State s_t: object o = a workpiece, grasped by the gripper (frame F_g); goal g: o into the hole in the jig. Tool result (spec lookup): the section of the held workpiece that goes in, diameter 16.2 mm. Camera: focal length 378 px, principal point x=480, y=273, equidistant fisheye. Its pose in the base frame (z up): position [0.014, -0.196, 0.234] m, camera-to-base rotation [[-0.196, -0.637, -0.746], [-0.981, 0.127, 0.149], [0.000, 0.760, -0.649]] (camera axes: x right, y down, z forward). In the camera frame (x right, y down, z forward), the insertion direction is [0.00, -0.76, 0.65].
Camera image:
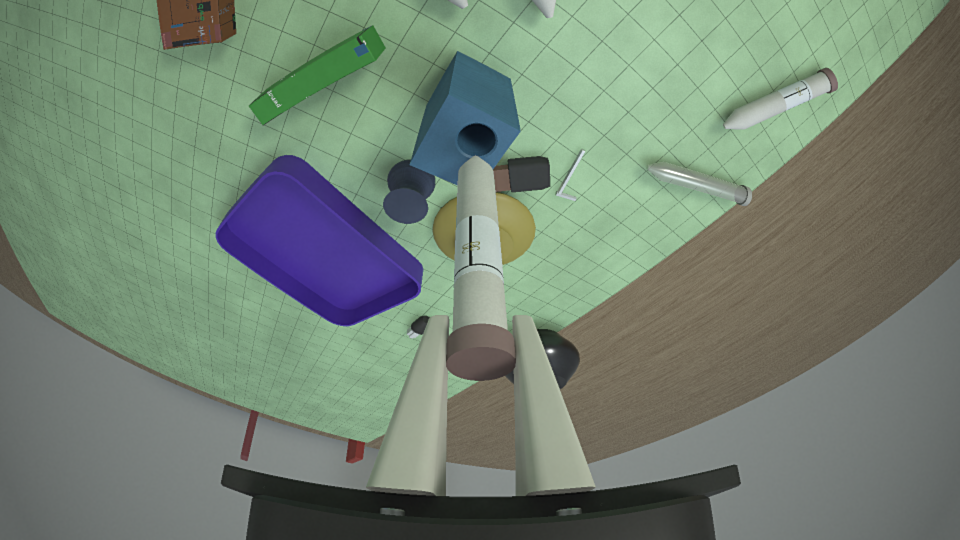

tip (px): x=475, y=159
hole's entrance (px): x=476, y=141
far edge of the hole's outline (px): x=476, y=157
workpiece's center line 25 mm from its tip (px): x=476, y=187
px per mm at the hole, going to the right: 2.1
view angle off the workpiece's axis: 30°
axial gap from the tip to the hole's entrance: 3 mm
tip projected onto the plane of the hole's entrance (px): x=475, y=156
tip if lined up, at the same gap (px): x=476, y=144

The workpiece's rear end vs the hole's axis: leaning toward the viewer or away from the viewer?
toward

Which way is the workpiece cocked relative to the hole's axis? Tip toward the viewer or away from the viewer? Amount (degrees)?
3° away

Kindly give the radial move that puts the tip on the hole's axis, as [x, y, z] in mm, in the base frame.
[8.2, -2.2, 0.0]

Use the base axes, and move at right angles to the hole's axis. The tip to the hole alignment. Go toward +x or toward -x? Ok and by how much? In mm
8 mm +x

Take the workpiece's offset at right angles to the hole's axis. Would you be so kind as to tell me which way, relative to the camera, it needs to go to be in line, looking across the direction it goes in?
Toward the camera

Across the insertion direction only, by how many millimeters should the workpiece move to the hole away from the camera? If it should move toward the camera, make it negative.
-9 mm

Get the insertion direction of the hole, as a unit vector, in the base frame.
[0.00, 0.00, -1.00]
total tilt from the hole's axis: 3°
